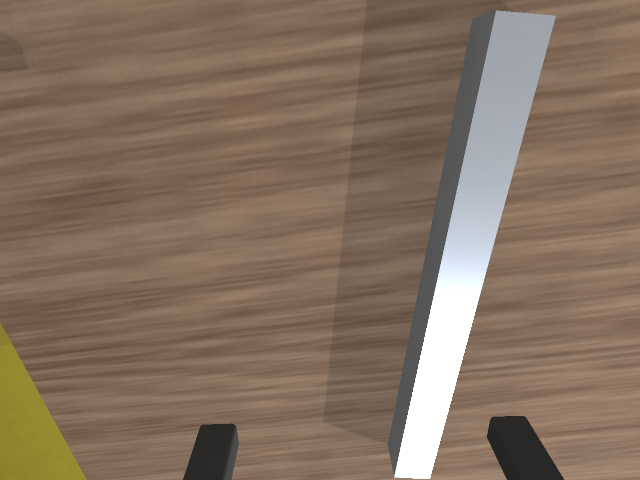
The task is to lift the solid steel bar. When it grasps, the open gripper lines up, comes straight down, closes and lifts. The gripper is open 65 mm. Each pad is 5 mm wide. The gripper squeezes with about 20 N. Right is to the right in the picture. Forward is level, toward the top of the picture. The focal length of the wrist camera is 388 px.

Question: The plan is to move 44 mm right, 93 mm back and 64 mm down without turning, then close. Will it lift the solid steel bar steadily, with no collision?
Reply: No.

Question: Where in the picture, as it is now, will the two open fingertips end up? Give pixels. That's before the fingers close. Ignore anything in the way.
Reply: (363, 457) and (491, 453)

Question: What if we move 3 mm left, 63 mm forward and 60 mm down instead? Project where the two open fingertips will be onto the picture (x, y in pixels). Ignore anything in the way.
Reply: (245, 147) and (438, 142)

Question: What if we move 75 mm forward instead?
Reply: (203, 138) and (557, 128)

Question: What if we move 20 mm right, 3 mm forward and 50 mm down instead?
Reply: (316, 313) and (488, 308)

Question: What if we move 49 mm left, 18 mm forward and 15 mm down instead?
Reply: (64, 342) and (300, 335)

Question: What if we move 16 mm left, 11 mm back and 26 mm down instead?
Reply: (207, 391) and (401, 386)
